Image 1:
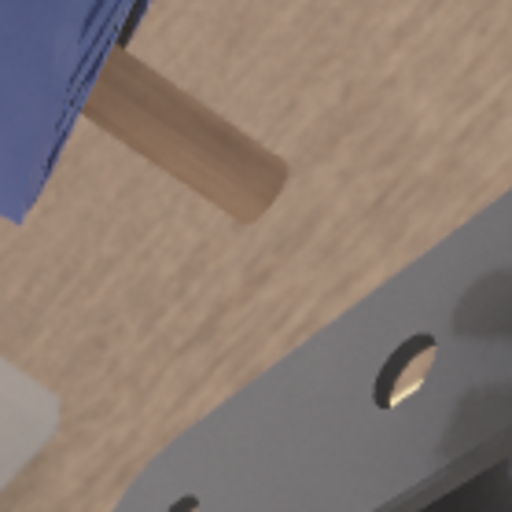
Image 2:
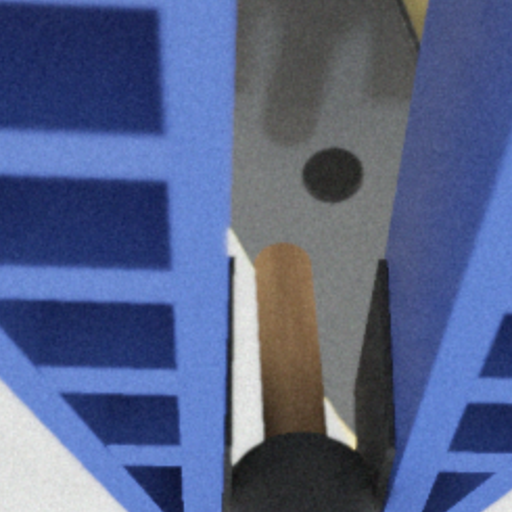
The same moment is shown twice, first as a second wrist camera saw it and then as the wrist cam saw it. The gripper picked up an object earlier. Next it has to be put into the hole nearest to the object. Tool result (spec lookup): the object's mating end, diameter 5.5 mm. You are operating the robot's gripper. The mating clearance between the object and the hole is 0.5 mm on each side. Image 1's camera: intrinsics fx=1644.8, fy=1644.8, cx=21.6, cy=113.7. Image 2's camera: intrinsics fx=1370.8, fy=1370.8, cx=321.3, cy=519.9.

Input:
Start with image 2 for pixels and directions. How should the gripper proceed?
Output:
Move the object 5.6 mm right and 0.6 mm closer to the camera. Then slide it straight in.
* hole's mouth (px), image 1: (403, 370)
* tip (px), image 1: (265, 193)
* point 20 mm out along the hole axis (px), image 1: (186, 211)
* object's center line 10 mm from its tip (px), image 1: (153, 116)
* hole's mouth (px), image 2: (332, 175)
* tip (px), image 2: (282, 266)
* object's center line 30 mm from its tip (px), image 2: (299, 487)
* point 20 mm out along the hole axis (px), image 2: (343, 287)
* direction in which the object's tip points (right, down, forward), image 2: [-0.07, -0.72, 0.69]
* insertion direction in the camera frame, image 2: [-0.04, -0.70, 0.72]
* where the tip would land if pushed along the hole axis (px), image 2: (279, 185)
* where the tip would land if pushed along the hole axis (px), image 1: (421, 309)

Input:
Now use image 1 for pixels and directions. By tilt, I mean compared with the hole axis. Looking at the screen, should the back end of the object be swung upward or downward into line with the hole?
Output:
upward

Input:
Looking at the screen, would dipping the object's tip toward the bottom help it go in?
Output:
Yes
